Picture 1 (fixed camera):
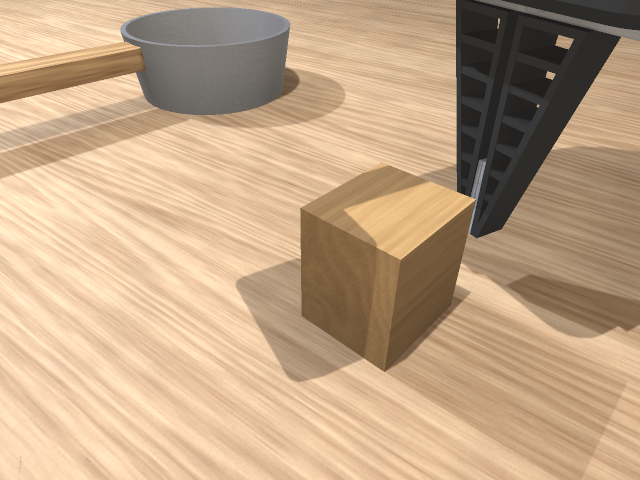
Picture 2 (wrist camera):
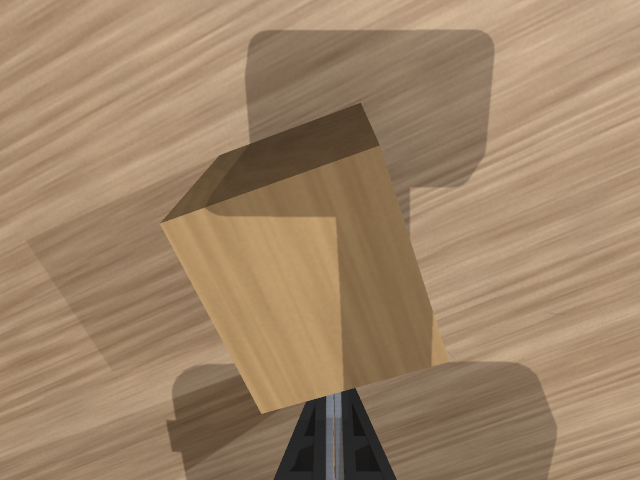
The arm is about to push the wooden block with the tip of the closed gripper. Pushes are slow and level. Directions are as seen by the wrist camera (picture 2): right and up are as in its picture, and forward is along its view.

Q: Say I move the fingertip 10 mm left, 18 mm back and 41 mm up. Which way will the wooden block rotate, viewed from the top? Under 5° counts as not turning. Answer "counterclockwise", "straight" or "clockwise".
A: clockwise
